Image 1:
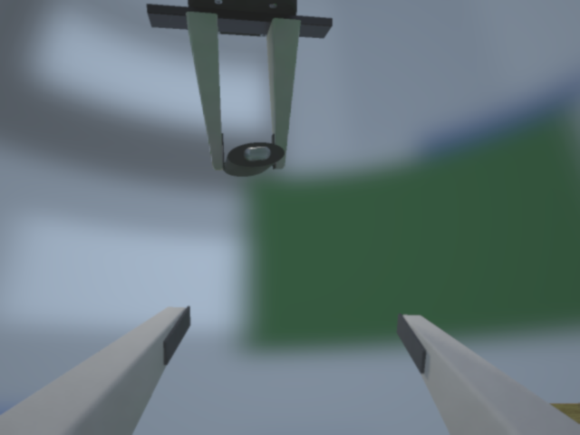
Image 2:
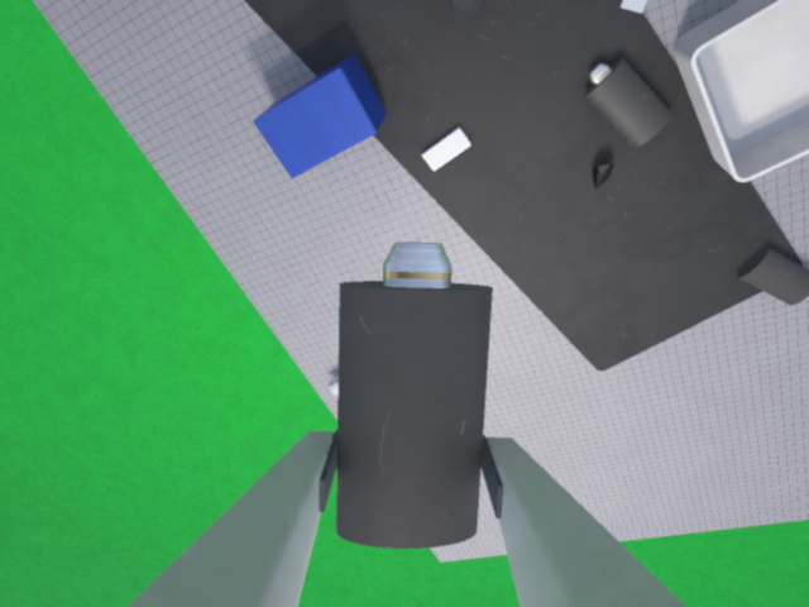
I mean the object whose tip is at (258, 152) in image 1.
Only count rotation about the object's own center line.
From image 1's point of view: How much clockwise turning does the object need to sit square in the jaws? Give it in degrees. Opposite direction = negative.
4
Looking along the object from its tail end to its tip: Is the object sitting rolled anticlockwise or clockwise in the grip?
clockwise
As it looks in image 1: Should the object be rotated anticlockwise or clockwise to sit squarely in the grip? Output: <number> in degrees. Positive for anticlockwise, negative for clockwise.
-4
